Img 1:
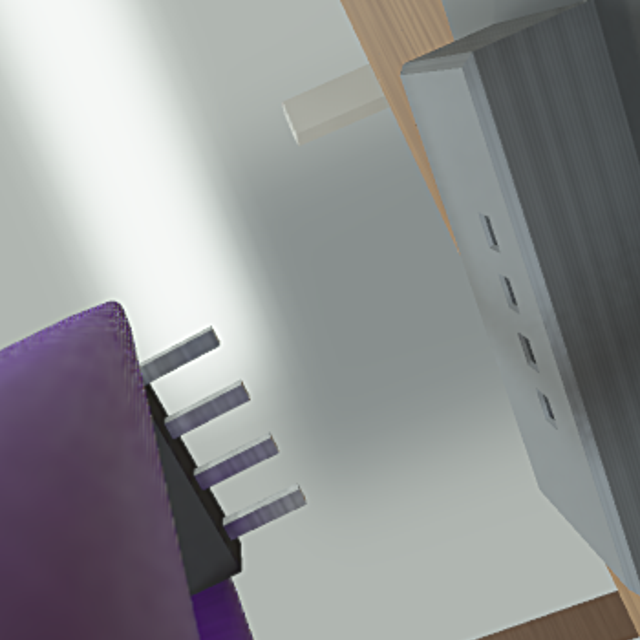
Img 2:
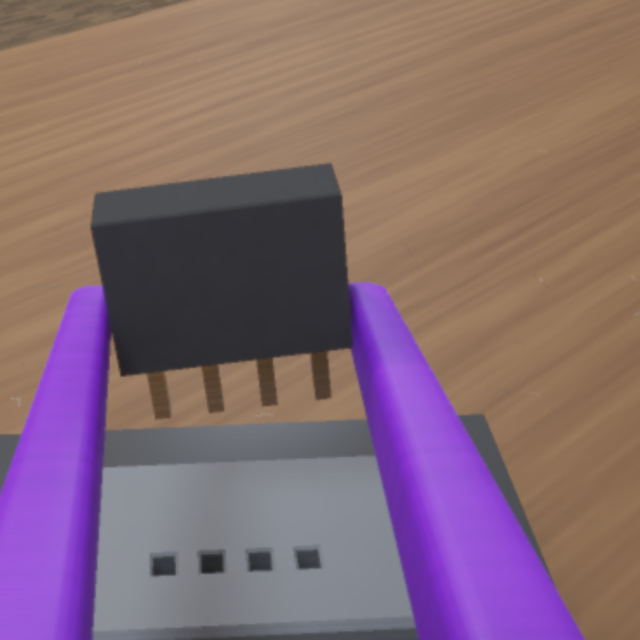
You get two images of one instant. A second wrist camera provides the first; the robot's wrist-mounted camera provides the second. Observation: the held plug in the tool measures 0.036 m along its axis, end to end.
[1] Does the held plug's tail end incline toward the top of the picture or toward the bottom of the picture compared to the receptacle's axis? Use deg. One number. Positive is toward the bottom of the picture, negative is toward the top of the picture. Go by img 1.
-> 5
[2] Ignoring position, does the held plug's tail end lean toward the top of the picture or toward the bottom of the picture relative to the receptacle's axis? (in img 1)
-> Down
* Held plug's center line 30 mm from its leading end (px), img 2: (219, 232)
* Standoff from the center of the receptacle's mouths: 33.8 mm
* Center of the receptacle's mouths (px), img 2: (236, 560)
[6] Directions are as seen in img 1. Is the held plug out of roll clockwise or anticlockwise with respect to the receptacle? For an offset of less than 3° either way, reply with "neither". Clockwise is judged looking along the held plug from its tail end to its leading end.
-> neither
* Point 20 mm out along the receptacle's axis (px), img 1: (365, 383)
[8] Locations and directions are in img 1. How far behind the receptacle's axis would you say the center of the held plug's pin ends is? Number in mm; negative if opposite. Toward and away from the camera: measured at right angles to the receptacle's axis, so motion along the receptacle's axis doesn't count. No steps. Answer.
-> -0.6
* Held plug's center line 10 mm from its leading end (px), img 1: (191, 450)
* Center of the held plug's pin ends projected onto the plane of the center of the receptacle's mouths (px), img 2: (243, 561)
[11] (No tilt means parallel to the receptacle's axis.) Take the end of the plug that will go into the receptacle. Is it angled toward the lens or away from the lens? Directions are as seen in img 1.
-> Toward the lens
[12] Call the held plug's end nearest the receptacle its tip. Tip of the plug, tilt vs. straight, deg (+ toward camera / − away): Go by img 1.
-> 3°
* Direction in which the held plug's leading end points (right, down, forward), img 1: [0.87, -0.44, -0.20]
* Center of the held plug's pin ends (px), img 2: (242, 403)
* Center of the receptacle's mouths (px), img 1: (518, 323)
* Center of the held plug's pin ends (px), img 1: (260, 416)
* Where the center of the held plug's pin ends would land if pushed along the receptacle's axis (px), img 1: (516, 315)
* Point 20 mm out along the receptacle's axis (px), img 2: (235, 471)
